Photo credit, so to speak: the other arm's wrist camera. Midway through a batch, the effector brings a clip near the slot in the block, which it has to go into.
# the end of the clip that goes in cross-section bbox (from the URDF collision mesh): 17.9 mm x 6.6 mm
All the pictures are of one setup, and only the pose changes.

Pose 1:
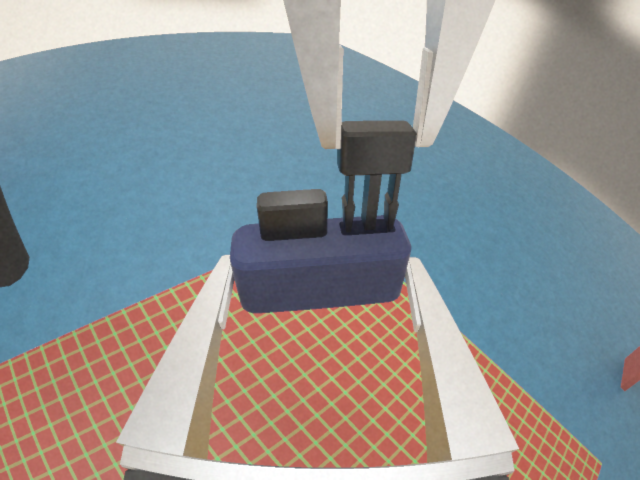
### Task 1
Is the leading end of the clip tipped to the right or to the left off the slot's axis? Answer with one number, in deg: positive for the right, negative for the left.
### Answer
0

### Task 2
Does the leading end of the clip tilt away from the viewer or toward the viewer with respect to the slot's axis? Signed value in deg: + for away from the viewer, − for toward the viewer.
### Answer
0

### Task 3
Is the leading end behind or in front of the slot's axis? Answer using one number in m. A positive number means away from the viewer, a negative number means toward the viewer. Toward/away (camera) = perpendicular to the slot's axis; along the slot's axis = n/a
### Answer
0.0000

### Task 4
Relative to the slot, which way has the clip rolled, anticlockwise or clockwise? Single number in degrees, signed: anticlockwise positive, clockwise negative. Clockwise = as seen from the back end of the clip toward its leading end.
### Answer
0

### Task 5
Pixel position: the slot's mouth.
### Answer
(367, 226)

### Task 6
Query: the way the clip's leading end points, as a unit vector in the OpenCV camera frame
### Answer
[0.00, 0.74, 0.67]

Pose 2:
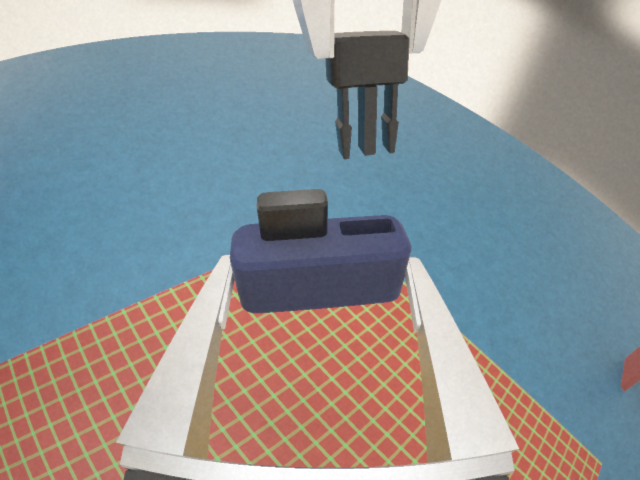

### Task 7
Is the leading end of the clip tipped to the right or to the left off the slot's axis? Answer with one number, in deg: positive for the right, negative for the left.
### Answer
+3

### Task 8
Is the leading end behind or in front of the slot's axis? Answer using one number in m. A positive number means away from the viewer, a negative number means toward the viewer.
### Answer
+0.0041

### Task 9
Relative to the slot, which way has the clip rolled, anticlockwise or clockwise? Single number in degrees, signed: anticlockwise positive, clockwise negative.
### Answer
+6

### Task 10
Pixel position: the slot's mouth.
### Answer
(367, 226)

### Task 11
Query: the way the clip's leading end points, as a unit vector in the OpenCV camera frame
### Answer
[0.06, 0.74, 0.67]

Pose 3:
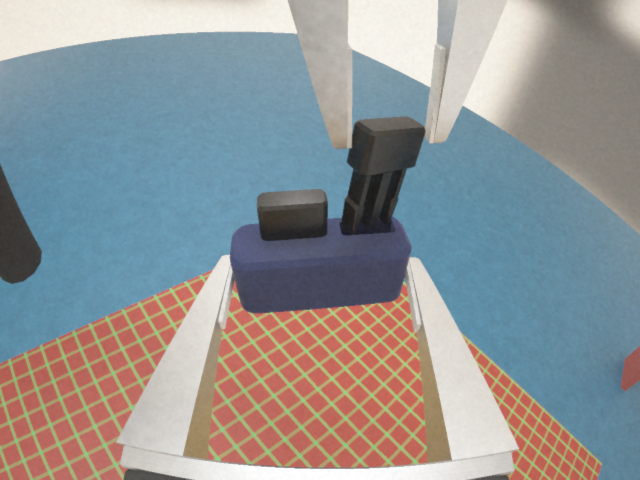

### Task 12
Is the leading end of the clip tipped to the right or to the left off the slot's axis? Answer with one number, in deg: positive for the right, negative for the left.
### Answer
-8

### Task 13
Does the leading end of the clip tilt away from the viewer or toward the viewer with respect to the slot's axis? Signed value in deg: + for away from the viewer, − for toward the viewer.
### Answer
-2

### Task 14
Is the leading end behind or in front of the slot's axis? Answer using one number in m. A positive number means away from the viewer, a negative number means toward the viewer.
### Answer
-0.0015

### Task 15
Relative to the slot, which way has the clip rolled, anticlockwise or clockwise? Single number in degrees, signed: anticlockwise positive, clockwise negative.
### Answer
+25

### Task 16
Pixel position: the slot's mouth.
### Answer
(367, 226)

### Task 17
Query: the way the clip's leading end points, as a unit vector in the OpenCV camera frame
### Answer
[-0.13, 0.74, 0.66]

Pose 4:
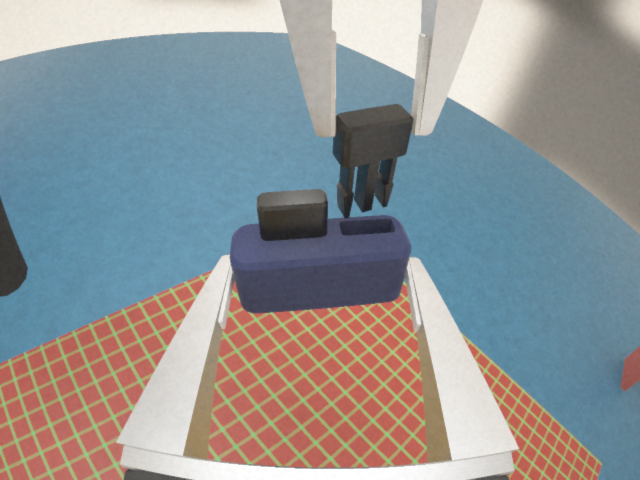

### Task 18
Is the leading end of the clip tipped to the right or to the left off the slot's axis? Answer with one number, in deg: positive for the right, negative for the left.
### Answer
-2

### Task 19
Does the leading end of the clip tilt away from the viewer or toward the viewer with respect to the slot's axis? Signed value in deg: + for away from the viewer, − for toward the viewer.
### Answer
+9

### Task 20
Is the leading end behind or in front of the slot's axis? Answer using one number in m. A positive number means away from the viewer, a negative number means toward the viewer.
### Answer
+0.0044

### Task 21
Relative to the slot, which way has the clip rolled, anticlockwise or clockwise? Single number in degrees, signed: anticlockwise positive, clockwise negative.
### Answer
+16

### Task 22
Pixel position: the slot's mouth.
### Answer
(367, 226)

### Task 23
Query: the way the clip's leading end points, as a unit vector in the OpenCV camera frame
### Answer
[-0.01, 0.62, 0.79]

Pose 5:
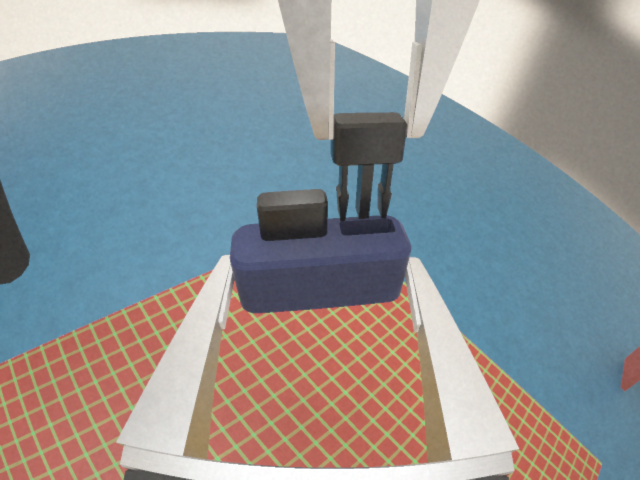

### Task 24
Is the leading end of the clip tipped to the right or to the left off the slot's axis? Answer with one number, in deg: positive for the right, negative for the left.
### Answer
0

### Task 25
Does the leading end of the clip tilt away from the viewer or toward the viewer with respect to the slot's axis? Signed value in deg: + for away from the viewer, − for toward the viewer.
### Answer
+1

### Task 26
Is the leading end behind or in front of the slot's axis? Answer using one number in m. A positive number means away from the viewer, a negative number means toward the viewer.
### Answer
+0.0049

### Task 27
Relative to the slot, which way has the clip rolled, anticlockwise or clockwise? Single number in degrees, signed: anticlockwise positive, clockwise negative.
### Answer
0

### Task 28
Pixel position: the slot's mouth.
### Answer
(367, 226)

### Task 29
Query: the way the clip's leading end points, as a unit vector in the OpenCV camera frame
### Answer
[0.01, 0.73, 0.69]

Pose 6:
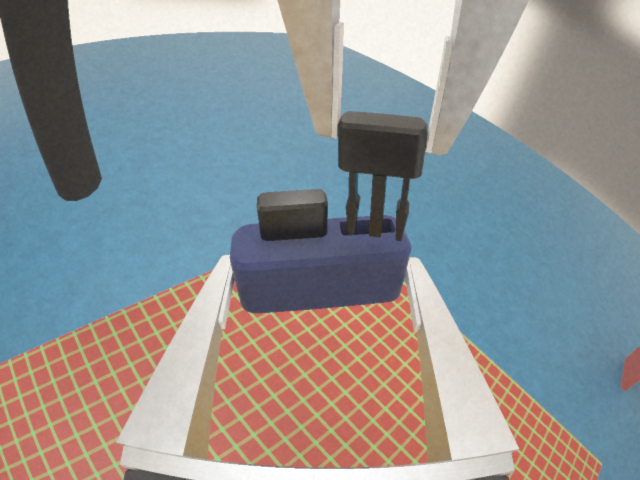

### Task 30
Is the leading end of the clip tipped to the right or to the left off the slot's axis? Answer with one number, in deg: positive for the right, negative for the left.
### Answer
+2

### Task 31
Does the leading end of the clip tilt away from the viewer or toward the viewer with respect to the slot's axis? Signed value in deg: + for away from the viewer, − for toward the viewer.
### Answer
+1

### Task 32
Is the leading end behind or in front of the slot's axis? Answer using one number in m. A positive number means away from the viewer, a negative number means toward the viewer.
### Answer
-0.0110

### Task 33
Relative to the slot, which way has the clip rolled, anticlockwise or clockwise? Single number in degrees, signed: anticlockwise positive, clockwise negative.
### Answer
-19

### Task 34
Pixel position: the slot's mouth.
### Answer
(367, 226)

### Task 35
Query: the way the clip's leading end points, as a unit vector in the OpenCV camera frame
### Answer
[0.04, 0.73, 0.68]

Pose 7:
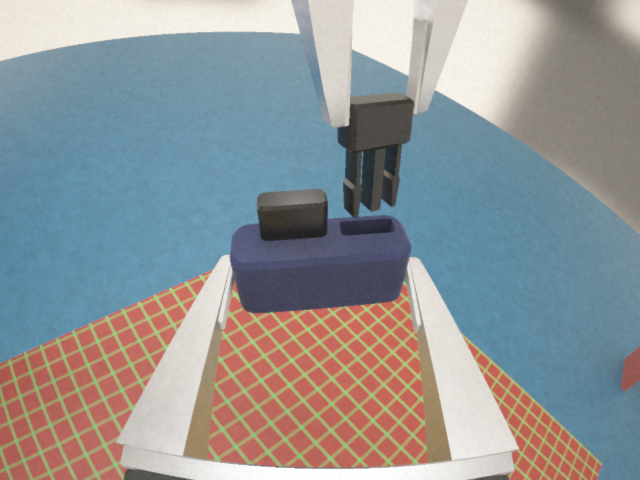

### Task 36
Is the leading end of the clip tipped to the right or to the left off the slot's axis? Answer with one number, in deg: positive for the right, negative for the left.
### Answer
+1

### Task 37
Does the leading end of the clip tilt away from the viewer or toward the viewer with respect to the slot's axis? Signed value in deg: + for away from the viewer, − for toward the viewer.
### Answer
-5

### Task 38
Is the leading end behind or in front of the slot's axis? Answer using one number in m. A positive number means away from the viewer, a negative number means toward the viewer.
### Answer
+0.0002

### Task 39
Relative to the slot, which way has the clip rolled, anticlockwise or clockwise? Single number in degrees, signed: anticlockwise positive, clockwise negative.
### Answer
+20

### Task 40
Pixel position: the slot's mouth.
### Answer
(367, 226)

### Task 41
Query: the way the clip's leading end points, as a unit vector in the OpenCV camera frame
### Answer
[0.01, 0.79, 0.61]

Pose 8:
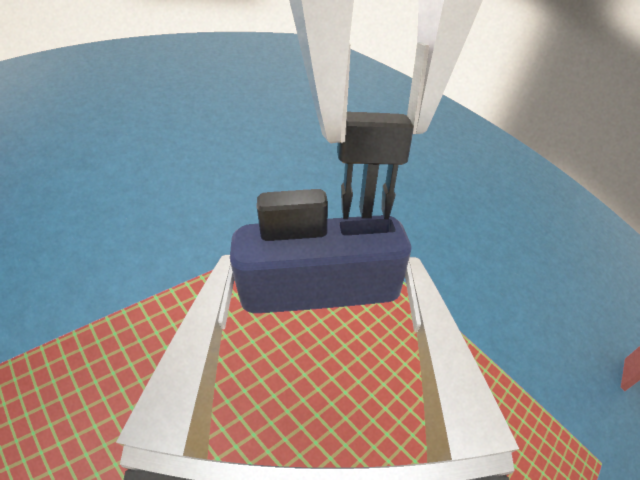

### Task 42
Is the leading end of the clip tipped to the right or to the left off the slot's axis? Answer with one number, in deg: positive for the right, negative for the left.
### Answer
-1

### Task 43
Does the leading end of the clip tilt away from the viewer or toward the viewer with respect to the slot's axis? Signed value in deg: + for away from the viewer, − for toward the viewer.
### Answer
0

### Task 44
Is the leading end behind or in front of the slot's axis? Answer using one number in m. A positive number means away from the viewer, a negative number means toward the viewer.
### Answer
+0.0056

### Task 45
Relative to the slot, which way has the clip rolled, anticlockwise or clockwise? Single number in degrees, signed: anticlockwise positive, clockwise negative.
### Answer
-4

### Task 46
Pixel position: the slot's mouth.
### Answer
(367, 226)

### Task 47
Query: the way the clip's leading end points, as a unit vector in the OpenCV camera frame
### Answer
[-0.02, 0.74, 0.67]
